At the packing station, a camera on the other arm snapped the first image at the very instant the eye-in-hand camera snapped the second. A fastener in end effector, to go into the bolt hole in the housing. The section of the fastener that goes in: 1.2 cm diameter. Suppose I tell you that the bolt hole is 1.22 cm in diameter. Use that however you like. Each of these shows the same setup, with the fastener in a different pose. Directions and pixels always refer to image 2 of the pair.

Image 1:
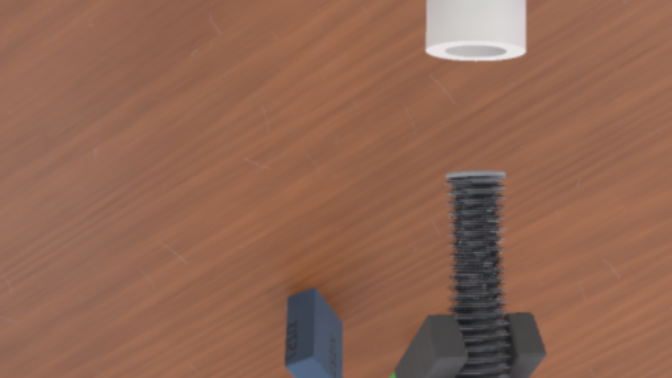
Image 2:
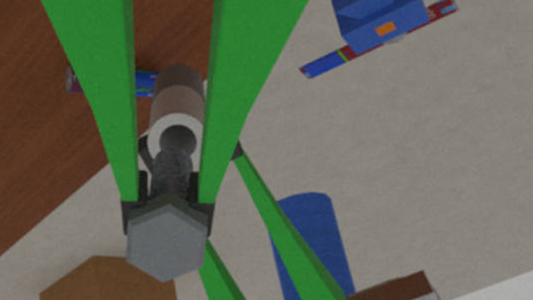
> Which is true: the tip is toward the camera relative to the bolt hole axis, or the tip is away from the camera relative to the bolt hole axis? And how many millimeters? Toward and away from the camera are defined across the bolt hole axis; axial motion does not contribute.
Toward, 2 mm
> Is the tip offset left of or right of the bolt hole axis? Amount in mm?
Left, 1 mm
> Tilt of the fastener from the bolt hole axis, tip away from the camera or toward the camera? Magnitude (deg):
Toward, 1°
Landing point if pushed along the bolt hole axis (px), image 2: (174, 136)
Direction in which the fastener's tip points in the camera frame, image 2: [0.03, -0.51, 0.86]

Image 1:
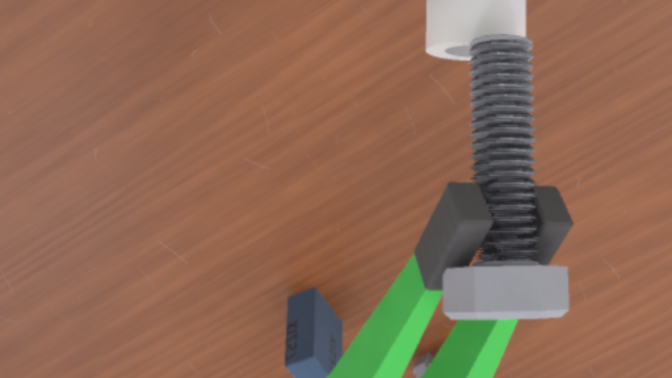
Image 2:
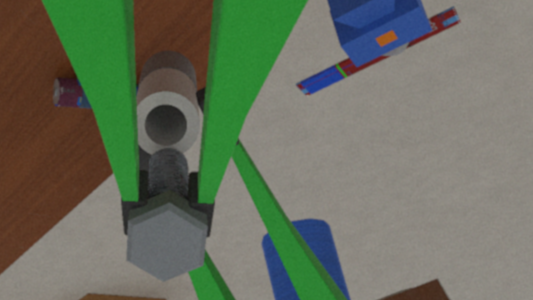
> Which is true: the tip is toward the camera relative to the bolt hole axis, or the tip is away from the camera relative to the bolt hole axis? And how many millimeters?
Away, 12 mm
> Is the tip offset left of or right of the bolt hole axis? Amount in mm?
Right, 1 mm
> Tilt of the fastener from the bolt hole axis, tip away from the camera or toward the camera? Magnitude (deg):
Toward, 3°
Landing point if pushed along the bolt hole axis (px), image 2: (168, 165)
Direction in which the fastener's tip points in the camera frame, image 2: [0.00, -0.50, 0.87]

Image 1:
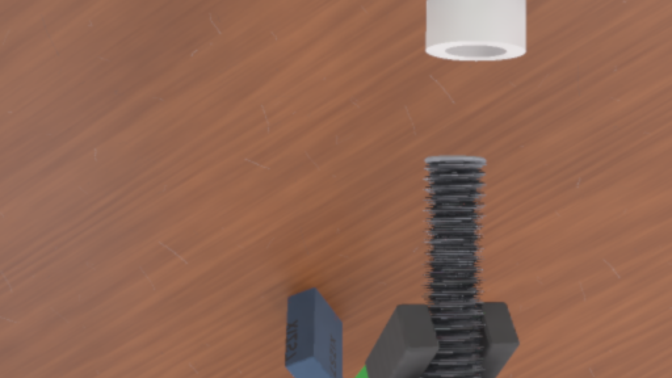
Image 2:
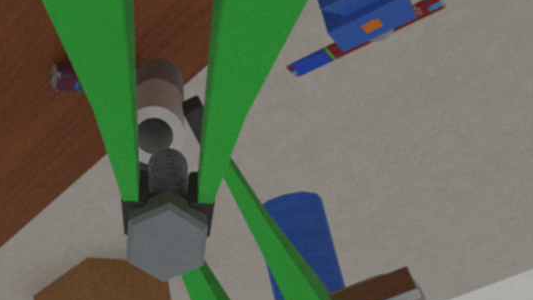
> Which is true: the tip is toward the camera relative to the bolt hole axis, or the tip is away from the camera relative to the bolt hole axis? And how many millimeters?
Away, 1 mm
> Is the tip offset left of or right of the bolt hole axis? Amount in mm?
Right, 5 mm
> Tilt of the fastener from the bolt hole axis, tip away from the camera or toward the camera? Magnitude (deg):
0°
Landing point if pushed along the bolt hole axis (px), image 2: (168, 140)
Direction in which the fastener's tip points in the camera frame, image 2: [-0.01, -0.50, 0.87]

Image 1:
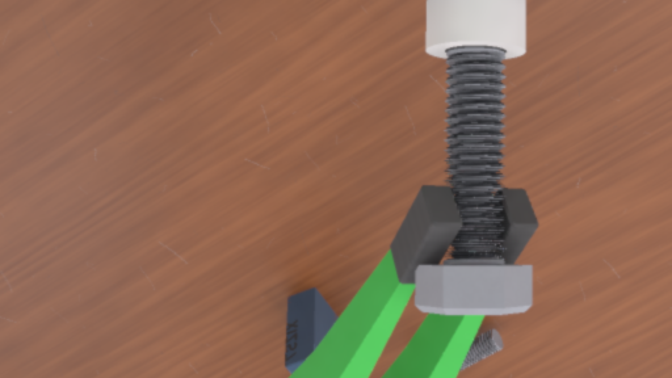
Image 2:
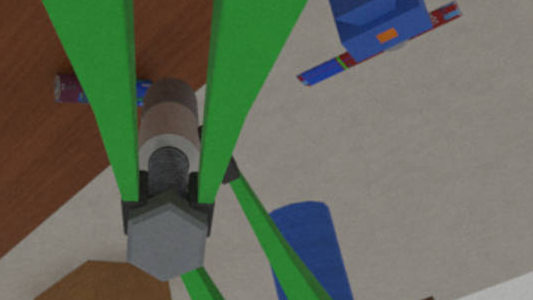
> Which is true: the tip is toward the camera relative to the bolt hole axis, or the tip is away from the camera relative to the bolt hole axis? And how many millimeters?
0 mm
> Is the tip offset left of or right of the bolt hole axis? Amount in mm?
0 mm
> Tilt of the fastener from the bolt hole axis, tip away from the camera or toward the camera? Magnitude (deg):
0°
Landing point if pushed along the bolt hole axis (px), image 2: (168, 165)
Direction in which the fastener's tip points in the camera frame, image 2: [0.00, -0.50, 0.87]

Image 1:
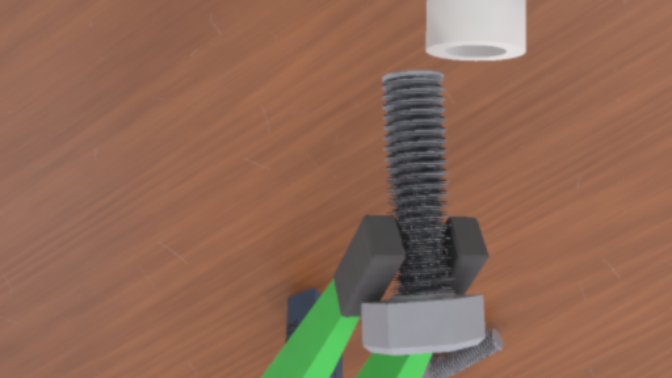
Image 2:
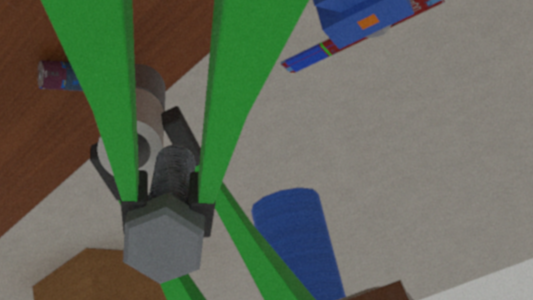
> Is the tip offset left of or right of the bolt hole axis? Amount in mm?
Right, 14 mm
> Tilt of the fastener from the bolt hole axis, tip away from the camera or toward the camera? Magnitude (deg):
Toward, 2°
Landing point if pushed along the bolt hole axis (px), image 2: (175, 154)
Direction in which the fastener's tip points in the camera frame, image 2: [0.06, -0.53, 0.84]
